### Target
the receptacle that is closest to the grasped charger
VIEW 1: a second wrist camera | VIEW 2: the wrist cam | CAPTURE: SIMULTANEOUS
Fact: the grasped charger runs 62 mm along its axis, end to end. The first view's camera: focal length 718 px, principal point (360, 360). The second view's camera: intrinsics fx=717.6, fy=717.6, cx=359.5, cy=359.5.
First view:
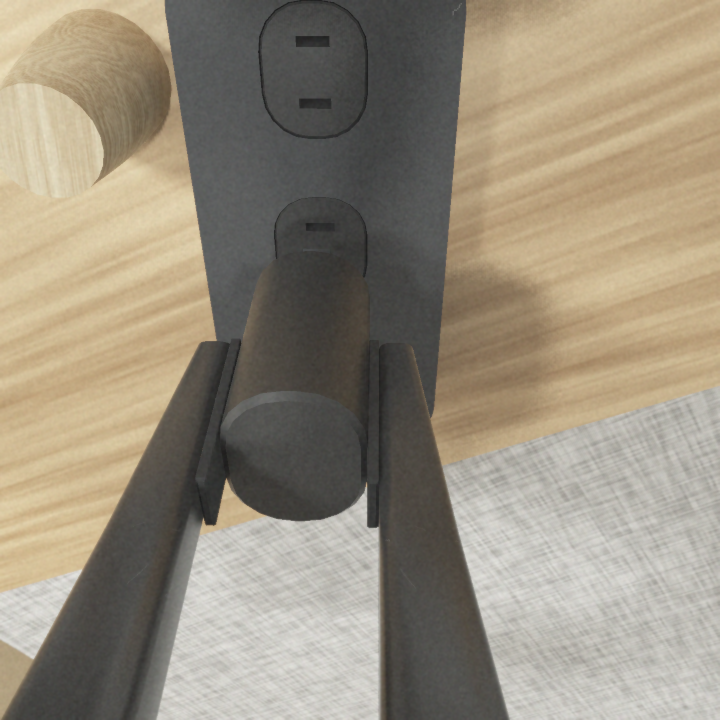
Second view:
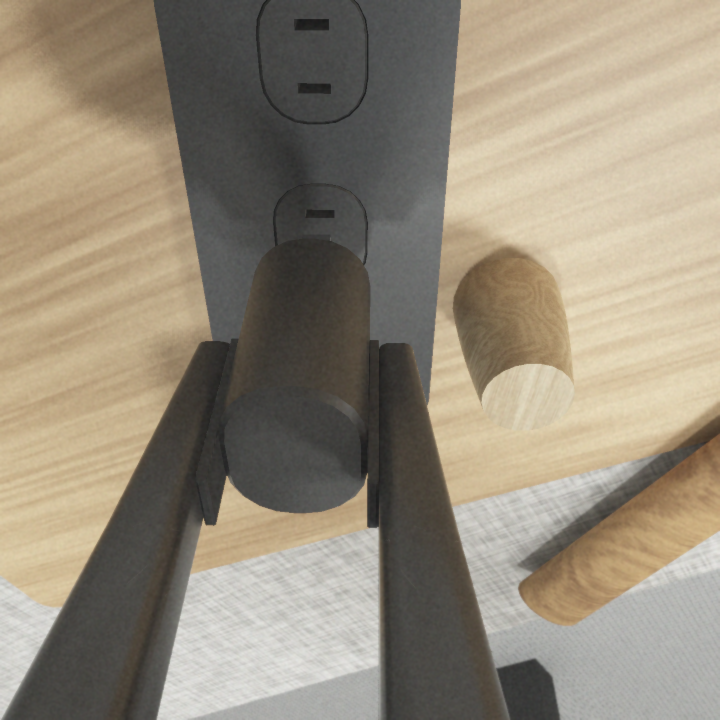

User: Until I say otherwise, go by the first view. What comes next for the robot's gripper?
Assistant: It's lined up and straight, so guide it straight in.
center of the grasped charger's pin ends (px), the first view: (318, 274)
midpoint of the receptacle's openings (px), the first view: (321, 250)
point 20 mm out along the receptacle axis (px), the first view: (315, 294)
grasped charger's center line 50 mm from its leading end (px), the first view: (300, 418)
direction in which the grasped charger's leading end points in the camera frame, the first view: [0.02, -0.62, 0.79]
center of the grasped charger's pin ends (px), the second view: (318, 260)
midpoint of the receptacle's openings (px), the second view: (320, 237)
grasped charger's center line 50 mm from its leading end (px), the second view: (299, 410)
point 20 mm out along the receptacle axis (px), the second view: (315, 283)
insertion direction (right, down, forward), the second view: [0.02, -0.65, 0.76]
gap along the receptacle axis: 11.0 mm
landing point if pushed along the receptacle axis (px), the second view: (320, 236)
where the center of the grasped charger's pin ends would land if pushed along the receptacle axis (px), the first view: (321, 251)
